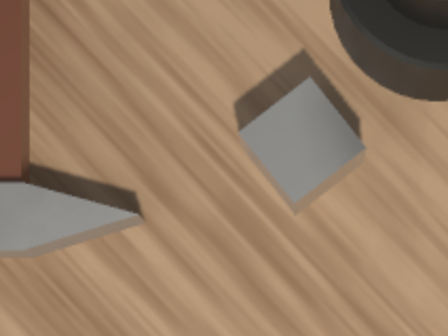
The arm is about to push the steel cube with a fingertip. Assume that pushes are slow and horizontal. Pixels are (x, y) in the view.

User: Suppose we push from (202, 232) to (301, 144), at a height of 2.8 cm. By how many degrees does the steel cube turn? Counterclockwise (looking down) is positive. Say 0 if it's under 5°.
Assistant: 0
